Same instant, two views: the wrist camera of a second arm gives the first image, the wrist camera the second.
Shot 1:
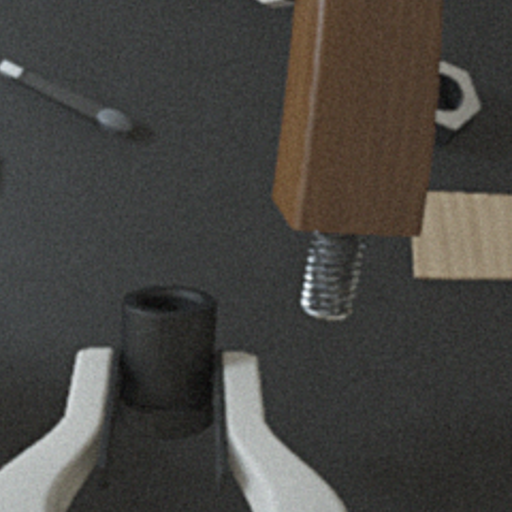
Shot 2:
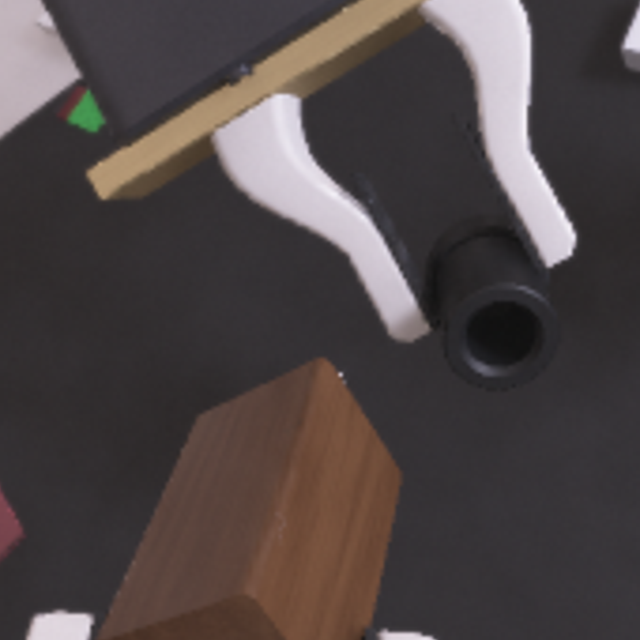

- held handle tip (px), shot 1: (326, 309)
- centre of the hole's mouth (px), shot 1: (169, 299)
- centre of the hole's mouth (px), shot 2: (501, 339)
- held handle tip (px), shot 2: (317, 389)
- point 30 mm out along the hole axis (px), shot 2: (526, 448)
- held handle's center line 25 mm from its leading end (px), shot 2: (290, 474)
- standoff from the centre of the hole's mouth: 1 mm
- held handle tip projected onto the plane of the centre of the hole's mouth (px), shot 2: (317, 387)
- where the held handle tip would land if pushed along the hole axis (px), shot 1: (326, 312)
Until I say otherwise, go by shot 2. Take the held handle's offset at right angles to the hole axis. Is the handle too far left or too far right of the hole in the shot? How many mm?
Left, 30 mm
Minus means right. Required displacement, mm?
-30 mm
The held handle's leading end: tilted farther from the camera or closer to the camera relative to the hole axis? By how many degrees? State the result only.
3° farther
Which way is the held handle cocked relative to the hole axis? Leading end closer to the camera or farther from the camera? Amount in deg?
3° farther
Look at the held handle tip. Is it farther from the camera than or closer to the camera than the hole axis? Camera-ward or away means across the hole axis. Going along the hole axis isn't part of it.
farther
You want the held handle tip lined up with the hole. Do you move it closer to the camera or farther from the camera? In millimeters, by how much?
6 mm closer
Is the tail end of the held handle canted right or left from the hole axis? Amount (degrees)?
5° left
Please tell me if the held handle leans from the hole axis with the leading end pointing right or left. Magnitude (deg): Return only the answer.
5° right
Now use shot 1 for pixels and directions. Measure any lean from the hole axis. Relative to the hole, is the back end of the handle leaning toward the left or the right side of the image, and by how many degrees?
Toward the right side, 4 degrees
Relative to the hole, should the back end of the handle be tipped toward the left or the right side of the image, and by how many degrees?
Toward the left side, 4 degrees
